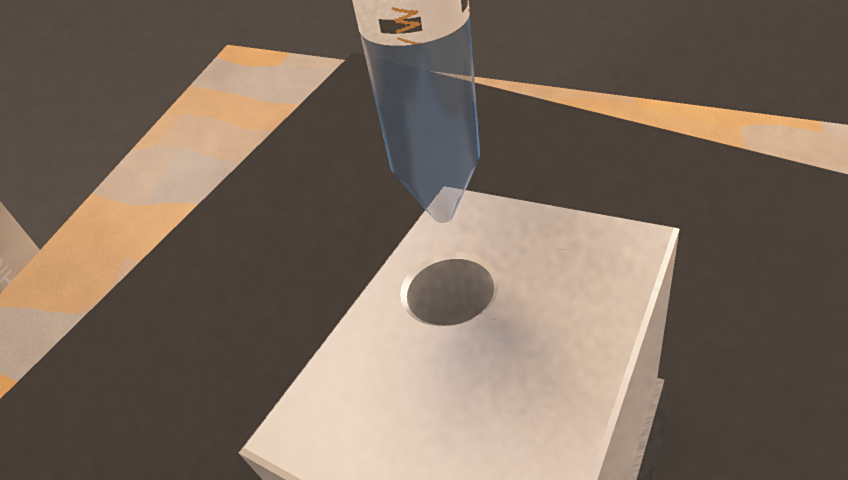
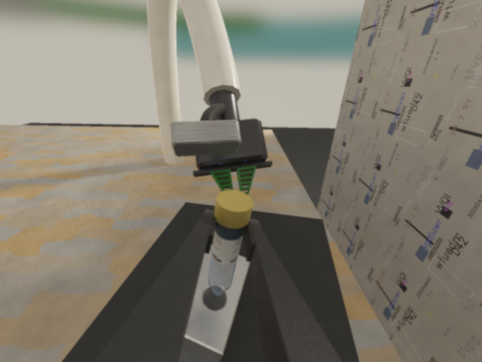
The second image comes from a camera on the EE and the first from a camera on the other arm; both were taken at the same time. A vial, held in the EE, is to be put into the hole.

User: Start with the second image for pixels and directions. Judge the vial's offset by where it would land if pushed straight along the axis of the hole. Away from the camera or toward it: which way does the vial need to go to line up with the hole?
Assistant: away
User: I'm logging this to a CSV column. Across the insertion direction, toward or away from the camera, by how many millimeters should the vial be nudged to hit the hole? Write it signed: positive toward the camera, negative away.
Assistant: -6.6
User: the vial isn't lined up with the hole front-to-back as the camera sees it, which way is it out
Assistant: forward, toward the camera
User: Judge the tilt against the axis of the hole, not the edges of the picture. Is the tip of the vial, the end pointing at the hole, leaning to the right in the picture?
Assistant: Yes
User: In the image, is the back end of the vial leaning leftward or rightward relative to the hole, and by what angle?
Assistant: Leftward, 5°
